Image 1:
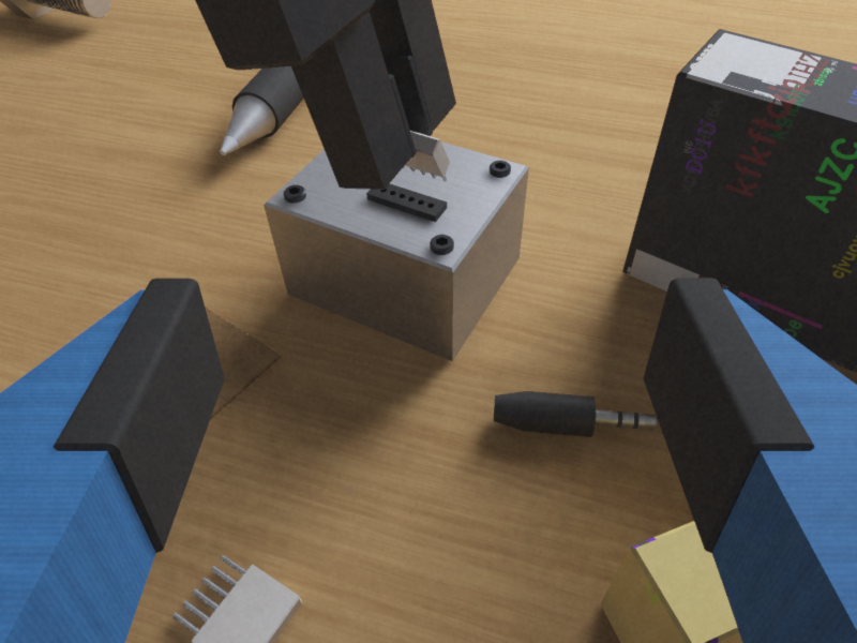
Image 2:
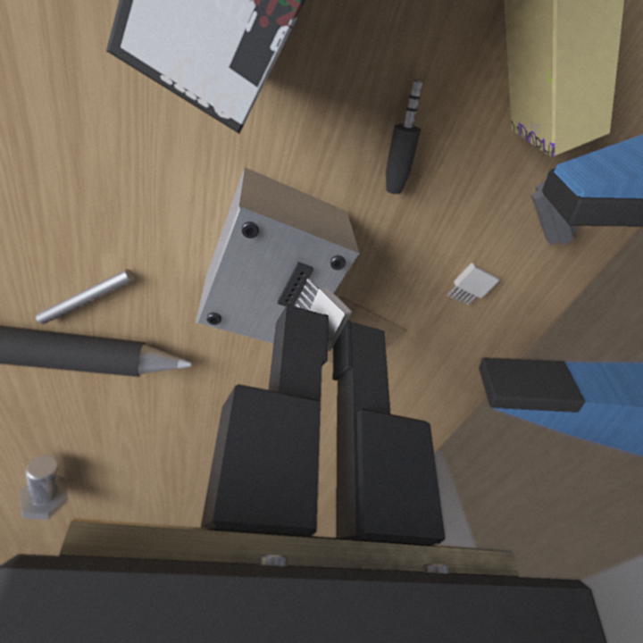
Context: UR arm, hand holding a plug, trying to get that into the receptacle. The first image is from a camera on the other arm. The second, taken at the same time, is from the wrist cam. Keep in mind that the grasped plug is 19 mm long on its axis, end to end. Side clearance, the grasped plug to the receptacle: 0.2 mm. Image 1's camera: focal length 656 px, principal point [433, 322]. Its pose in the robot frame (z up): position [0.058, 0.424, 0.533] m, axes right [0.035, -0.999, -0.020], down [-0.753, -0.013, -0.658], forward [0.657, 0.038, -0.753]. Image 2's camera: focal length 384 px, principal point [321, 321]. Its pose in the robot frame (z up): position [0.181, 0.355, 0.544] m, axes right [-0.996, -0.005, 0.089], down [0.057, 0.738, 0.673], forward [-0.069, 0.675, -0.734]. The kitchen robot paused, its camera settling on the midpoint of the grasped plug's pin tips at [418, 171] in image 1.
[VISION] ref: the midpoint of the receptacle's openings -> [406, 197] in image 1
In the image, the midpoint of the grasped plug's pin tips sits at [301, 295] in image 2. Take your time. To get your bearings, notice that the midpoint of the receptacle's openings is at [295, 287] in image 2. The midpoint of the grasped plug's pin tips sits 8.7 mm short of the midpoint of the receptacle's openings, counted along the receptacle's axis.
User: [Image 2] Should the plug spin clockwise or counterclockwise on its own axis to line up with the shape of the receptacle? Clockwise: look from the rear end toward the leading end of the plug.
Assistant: clockwise
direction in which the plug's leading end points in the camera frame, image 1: [0.19, 0.14, 0.97]
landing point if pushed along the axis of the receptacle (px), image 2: [299, 279]
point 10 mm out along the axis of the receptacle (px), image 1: [404, 161]
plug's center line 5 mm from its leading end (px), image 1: [413, 162]

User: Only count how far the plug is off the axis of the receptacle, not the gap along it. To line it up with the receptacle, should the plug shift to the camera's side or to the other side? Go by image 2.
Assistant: the other side

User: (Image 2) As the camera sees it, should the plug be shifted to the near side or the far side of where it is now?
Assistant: the far side

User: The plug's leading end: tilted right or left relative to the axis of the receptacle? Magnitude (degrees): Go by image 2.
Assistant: left, 32 degrees

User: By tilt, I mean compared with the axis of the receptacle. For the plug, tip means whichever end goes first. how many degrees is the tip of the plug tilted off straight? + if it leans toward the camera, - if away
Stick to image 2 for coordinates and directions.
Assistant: +11°
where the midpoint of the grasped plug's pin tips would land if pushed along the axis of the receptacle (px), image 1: [420, 202]
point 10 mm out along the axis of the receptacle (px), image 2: [296, 306]
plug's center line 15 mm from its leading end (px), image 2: [329, 325]

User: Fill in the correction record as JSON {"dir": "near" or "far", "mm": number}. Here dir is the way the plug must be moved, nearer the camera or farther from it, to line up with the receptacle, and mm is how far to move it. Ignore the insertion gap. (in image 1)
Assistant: {"dir": "far", "mm": 2.1}
